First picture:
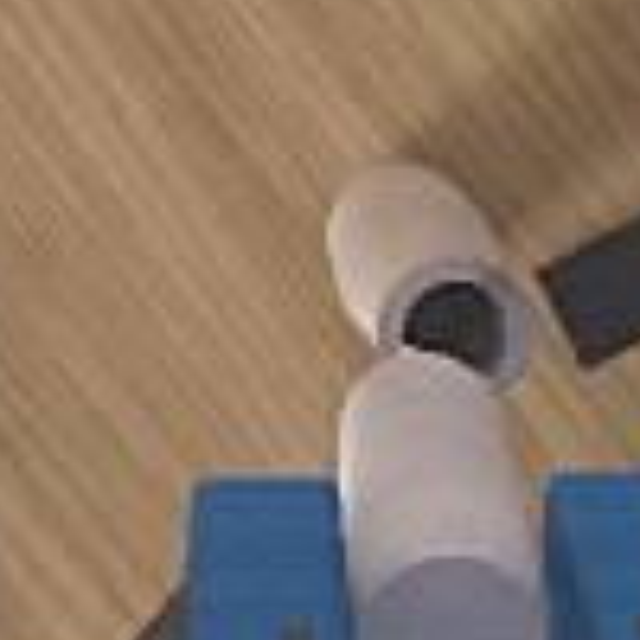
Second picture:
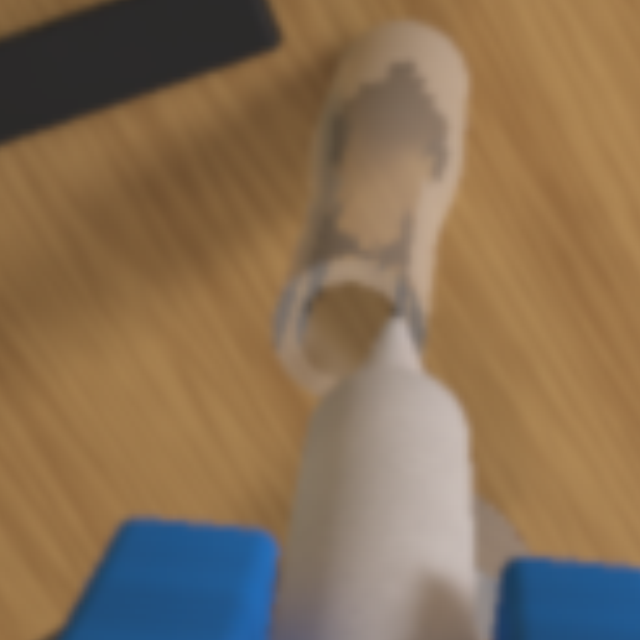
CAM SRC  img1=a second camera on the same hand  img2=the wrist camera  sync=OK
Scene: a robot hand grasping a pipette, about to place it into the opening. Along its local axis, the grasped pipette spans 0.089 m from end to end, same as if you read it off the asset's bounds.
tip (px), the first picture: (410, 354)
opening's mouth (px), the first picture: (455, 335)
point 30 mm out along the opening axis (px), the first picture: (482, 382)
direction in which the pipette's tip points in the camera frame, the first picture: [-0.06, -0.07, 1.00]
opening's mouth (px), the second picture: (349, 331)
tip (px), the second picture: (395, 327)
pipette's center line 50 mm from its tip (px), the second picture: (381, 530)
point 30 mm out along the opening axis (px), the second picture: (321, 457)
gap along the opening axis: 1.5 mm
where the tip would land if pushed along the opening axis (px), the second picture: (395, 321)
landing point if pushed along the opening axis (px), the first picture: (409, 352)
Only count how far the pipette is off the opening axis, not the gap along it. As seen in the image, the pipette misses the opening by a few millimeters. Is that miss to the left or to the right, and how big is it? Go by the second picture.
To the right, 4.8 mm
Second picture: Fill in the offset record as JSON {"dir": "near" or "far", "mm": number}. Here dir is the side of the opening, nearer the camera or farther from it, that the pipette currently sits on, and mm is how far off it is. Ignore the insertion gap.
{"dir": "near", "mm": 2.0}
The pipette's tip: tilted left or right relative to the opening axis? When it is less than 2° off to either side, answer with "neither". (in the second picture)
neither
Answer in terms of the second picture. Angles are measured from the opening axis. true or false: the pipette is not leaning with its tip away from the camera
false
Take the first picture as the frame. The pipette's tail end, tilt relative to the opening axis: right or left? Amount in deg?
left, 2°
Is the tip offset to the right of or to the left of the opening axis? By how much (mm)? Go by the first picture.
left, 4.9 mm
